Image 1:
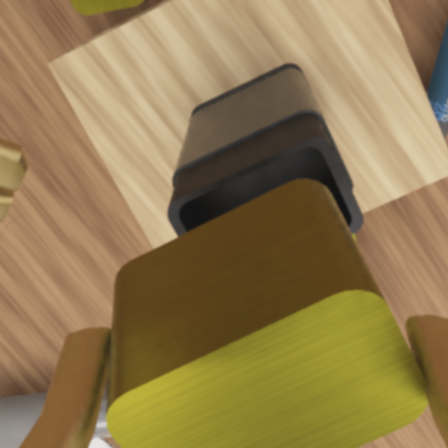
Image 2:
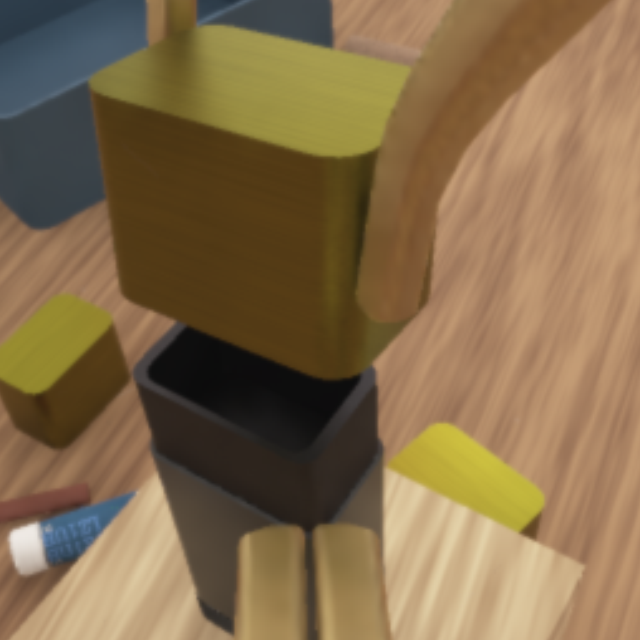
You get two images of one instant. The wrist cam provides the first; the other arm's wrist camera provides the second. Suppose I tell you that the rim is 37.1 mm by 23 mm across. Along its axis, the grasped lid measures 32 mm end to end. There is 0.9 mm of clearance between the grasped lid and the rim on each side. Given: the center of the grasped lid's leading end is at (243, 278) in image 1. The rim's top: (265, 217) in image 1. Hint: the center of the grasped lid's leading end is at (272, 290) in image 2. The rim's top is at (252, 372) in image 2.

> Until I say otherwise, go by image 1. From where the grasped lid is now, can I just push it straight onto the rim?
No. Swing the grasped lid's tail end 7° to the left and 9° toward the viewer, pivoting on its leading end. Shift the grasped lid 4.8 mm to the right and 3.3 mm toward the viewer. Then push it straight on.
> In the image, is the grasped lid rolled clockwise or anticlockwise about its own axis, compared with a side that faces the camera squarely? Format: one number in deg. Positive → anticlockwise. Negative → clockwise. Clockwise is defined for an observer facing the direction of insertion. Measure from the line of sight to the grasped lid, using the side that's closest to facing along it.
+16
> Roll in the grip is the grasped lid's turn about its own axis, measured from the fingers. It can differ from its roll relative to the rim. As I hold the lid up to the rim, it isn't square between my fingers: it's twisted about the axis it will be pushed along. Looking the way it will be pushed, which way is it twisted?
Counterclockwise
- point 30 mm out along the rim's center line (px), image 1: (270, 283)
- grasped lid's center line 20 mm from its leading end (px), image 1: (259, 352)
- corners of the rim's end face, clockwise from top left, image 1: (160, 207), (324, 131), (368, 227), (210, 296)
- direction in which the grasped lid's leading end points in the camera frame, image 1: [-0.13, -0.46, 0.88]
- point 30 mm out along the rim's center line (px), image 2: (230, 239)
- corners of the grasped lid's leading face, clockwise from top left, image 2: (102, 292), (215, 211), (443, 287), (347, 392)
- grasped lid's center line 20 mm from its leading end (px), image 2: (269, 168)
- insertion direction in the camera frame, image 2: [0.08, 0.66, 0.74]
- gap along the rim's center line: 21.4 mm
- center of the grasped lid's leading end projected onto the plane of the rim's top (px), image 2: (284, 381)
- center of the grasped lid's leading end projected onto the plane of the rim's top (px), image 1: (243, 232)
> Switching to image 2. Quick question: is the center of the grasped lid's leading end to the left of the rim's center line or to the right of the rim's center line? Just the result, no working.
right
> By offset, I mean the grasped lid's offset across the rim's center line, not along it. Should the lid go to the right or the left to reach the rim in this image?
The left
